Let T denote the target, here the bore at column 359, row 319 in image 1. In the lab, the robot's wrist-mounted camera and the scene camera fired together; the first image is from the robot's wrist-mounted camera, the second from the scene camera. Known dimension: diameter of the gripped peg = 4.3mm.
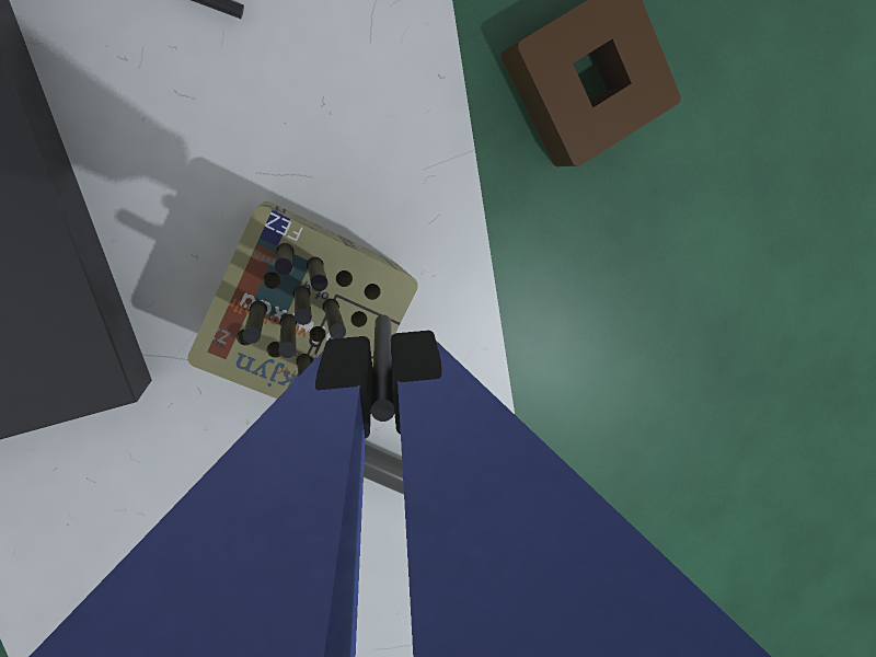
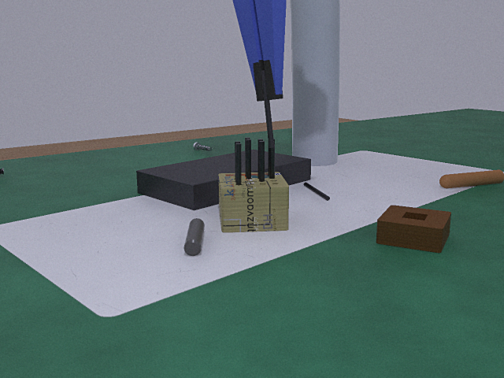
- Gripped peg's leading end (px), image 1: [383, 322]
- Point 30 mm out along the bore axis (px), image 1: [370, 343]
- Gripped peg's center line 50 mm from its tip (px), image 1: [383, 392]
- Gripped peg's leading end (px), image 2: [271, 147]
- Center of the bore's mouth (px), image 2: [263, 183]
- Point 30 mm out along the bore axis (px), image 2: [263, 146]
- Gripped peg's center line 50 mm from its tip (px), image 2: [264, 82]
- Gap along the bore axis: 29 mm
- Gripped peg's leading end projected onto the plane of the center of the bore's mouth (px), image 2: [271, 183]
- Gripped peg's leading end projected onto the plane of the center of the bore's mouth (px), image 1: [370, 301]
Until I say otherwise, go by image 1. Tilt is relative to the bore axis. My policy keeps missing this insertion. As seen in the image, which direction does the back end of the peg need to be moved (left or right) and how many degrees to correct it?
Right, 8 degrees
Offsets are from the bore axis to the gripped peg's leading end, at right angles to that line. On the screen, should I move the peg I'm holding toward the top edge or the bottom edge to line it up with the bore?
bottom
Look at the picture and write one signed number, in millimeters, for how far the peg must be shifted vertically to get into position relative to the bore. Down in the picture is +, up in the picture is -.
+5 mm
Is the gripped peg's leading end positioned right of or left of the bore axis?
Right
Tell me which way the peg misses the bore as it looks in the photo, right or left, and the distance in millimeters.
Right, 4 millimeters
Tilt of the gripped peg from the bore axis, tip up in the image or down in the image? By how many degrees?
Up, 2°
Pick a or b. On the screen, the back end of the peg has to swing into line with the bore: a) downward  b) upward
b
